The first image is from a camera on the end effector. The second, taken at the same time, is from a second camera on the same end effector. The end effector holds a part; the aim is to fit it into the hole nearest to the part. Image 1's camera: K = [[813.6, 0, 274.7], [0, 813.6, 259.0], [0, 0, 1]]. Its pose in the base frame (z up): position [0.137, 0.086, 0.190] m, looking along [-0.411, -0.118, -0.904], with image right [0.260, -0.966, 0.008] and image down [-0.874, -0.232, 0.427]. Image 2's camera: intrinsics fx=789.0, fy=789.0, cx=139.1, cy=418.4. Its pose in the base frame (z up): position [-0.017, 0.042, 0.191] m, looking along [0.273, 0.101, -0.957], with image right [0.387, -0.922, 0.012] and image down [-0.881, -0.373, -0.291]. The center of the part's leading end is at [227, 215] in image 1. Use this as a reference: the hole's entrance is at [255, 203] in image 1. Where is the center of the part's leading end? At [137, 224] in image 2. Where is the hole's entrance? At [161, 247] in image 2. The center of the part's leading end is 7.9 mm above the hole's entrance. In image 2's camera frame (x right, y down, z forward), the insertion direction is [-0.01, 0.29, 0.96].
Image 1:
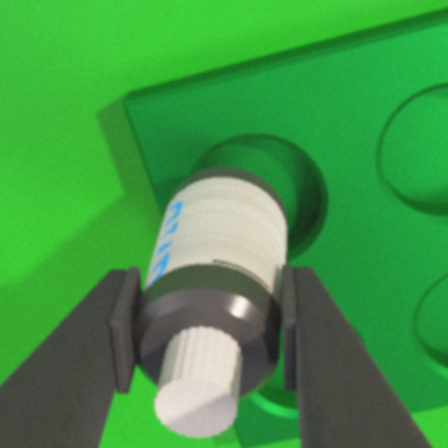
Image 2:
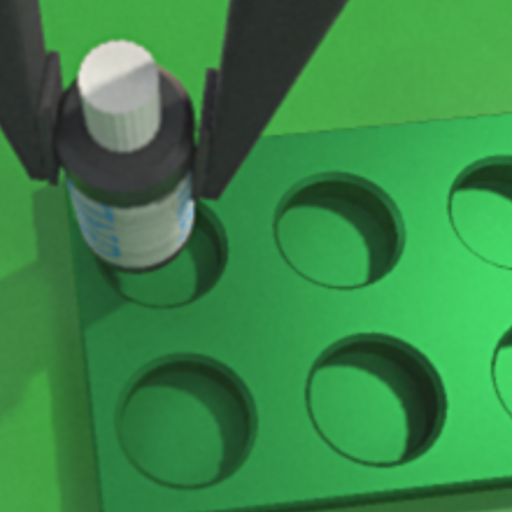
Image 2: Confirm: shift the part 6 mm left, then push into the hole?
No. That move goes the wrong way. Swing the part's rear end 3° right and 8° away from the camera, pivoting on its leading end. Shift the part 6 mm right. Then slide it straight in.
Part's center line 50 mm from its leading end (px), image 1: [201, 372]
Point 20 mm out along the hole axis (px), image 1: [254, 240]
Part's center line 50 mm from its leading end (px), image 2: [121, 105]
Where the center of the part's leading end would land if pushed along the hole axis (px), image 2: [137, 242]
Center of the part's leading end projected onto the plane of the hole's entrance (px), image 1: [229, 201]
